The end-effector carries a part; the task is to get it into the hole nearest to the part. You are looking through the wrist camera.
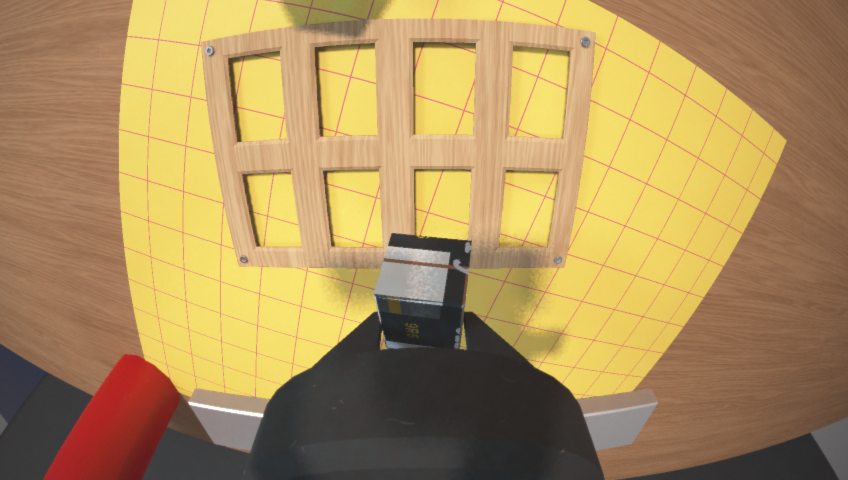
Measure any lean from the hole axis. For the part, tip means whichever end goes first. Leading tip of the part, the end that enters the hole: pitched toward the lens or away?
Toward the lens
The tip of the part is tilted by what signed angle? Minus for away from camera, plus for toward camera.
+18°
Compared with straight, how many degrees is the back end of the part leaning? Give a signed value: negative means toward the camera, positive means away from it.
+18°
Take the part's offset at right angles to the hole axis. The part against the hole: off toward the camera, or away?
away
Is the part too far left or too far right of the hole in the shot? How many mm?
Left, 6.2 mm
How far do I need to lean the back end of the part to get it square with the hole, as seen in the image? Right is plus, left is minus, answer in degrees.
11°
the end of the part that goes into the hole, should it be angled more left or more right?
left
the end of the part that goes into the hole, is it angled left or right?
right
